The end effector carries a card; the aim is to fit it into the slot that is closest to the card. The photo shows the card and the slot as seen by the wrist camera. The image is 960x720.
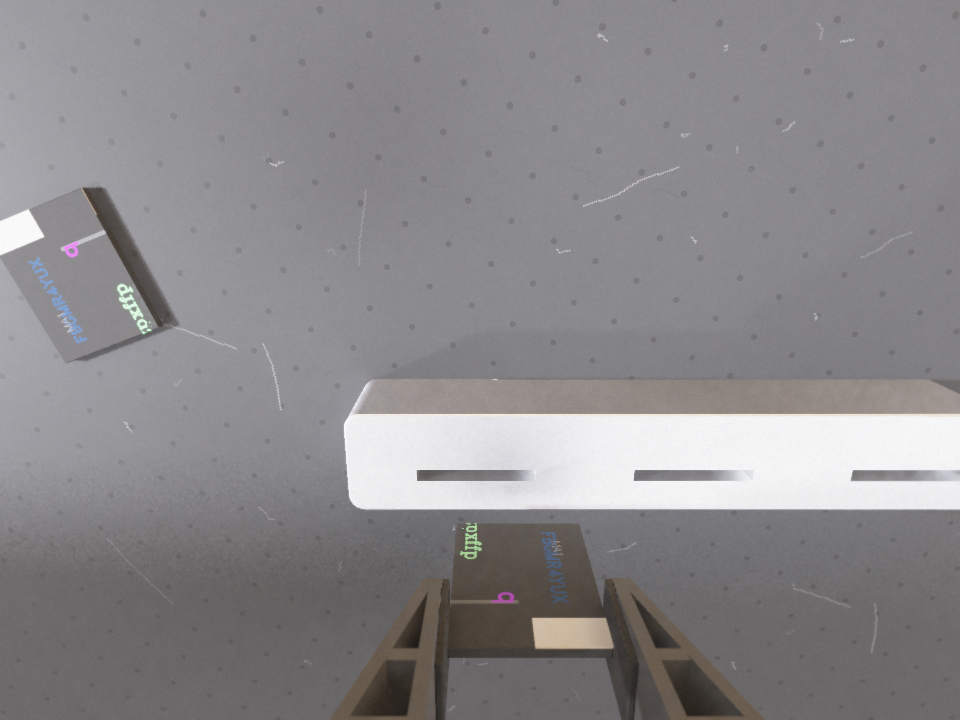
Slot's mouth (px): (476,475)
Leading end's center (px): (517,527)
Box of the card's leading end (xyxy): [456, 523, 578, 532]
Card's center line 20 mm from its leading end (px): (524,596)
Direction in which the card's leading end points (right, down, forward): [0.00, -0.28, 0.96]
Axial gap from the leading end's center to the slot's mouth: 7 mm
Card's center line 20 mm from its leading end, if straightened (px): (524,598)
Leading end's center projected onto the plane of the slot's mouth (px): (515,507)

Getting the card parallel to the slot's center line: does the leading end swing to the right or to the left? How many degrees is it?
0.1° right

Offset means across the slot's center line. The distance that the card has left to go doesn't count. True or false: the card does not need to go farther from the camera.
True

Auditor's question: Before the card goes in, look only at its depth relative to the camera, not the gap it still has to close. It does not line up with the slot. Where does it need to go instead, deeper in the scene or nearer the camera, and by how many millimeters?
Nearer the camera, 8 mm

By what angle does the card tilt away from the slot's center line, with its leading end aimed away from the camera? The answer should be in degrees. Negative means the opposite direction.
+0.9
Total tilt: 0.9°
